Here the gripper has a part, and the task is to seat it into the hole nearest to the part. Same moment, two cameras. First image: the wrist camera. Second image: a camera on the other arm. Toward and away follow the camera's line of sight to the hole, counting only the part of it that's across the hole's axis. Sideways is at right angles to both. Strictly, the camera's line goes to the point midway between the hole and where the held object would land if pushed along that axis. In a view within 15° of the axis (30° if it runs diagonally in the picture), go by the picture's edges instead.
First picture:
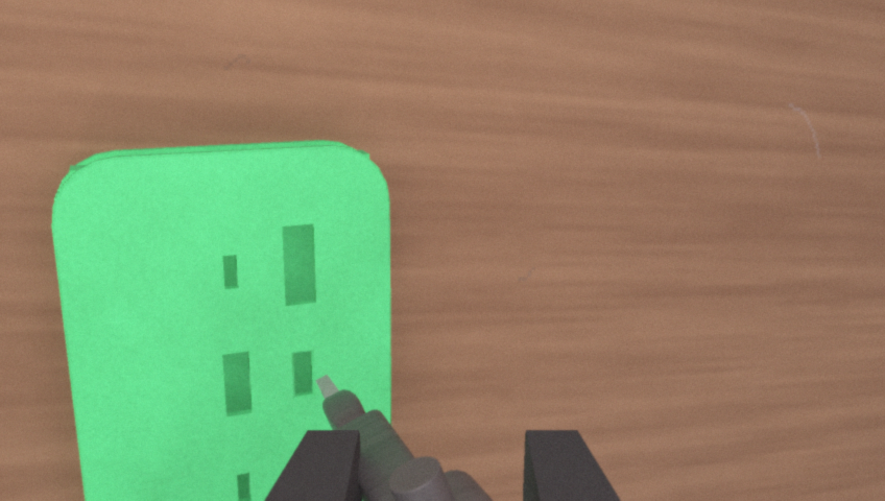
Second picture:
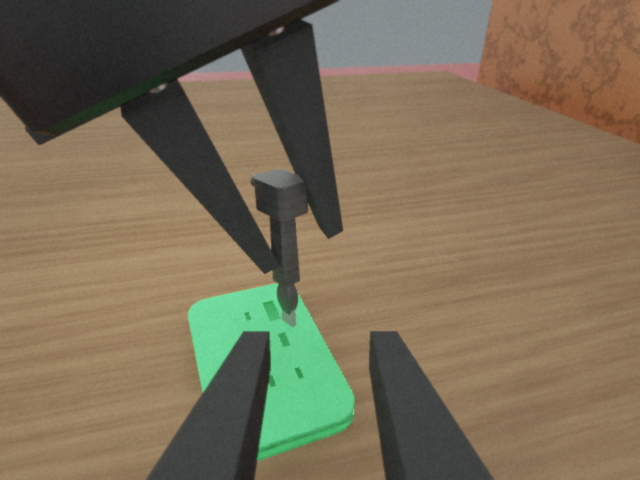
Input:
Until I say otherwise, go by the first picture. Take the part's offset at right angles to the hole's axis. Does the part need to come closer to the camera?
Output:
Yes.
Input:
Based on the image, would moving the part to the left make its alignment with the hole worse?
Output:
No
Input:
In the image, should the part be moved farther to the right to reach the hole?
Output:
No
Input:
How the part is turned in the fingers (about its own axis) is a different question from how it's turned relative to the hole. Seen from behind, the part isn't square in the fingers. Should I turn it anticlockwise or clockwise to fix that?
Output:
clockwise
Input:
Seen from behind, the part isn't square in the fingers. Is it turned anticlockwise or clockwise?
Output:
anticlockwise
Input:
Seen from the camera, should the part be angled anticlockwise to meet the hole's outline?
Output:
No
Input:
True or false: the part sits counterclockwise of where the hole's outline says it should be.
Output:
True.
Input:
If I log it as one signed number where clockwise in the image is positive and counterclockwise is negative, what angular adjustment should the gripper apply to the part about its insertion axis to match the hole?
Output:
21°
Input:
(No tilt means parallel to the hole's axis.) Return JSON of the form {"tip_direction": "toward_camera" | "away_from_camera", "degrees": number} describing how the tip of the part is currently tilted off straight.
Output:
{"tip_direction": "away_from_camera", "degrees": 4}
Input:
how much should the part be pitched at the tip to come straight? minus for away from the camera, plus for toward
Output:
+4°
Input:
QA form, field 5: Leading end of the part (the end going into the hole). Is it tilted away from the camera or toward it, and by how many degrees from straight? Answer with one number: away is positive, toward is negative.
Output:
4°
